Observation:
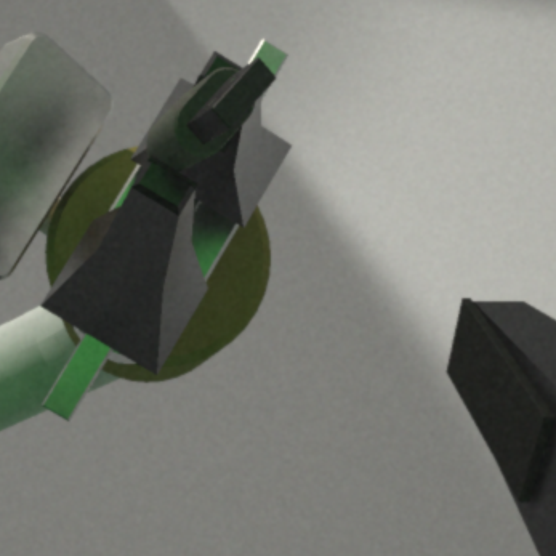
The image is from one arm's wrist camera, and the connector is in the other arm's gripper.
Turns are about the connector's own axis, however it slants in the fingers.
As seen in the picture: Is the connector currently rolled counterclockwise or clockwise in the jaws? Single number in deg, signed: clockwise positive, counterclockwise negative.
+11
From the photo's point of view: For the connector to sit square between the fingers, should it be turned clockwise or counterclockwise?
Counterclockwise
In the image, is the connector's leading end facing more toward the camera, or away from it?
Toward
